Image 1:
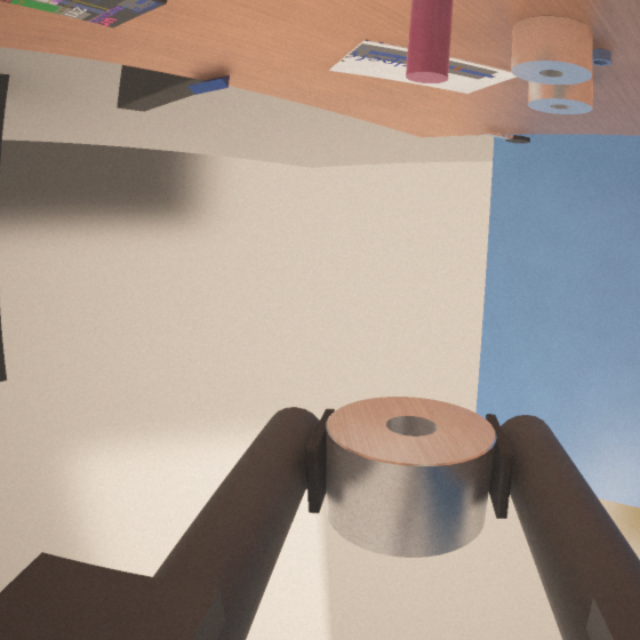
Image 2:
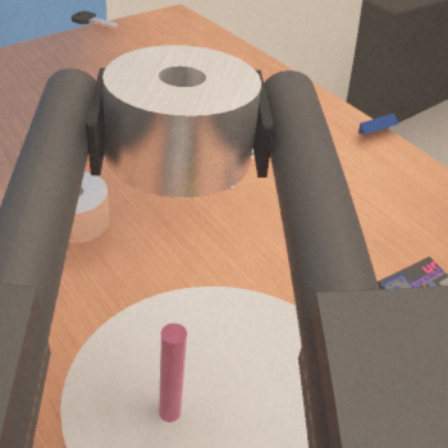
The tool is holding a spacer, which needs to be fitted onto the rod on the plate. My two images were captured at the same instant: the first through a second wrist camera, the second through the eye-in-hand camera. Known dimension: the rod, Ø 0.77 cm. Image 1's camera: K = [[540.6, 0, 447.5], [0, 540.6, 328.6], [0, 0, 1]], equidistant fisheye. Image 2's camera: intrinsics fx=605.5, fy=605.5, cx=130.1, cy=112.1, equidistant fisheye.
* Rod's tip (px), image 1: (426, 78)
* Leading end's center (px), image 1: (411, 425)
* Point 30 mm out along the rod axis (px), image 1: (417, 240)
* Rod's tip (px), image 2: (174, 333)
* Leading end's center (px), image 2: (177, 154)
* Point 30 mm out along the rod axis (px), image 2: (177, 262)
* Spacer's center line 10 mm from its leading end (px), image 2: (180, 114)
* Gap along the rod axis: 64.6 mm
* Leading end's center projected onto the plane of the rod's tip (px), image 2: (171, 334)
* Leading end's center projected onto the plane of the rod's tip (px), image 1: (430, 77)
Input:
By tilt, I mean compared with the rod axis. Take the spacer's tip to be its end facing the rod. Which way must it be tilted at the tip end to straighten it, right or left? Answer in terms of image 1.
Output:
left
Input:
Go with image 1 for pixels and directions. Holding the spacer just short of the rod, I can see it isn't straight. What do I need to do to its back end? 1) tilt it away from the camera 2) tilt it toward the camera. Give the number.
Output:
2
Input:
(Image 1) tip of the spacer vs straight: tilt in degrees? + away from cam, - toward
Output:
-2°
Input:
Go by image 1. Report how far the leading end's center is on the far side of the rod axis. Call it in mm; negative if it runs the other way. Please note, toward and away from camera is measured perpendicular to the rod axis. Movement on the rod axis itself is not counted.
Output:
-0.5
